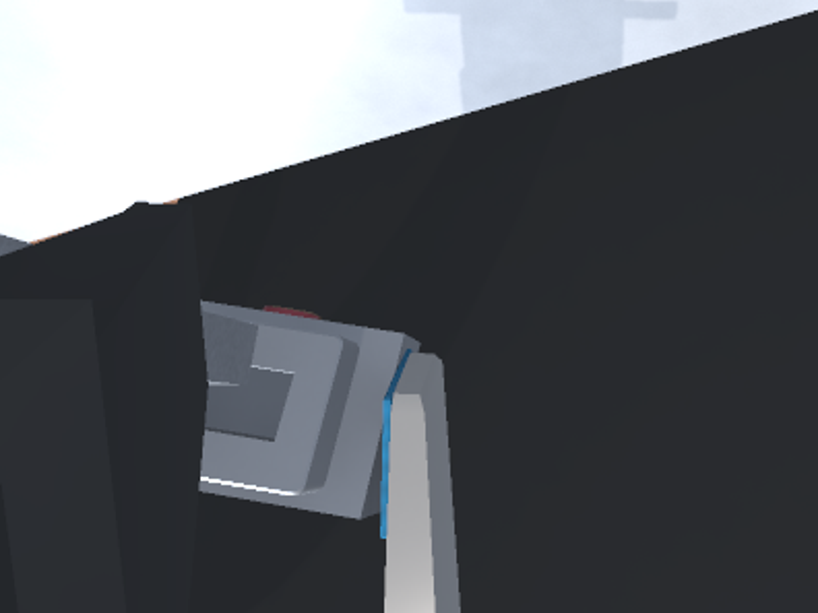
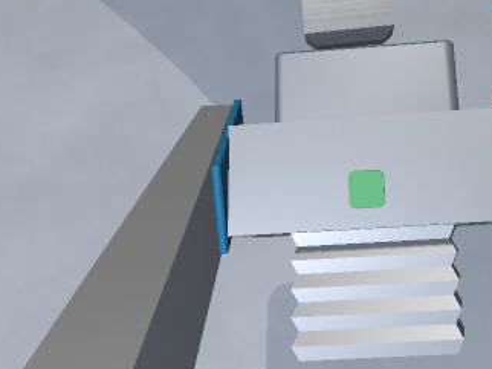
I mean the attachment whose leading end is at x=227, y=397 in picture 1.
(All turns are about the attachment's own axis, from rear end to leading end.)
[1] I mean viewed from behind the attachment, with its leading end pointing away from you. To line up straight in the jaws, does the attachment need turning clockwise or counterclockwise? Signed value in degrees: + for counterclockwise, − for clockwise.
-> -6
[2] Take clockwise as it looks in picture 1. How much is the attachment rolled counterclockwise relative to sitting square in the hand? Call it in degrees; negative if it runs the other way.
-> -6
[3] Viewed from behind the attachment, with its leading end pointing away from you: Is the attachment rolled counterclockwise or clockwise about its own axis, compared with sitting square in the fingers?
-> counterclockwise
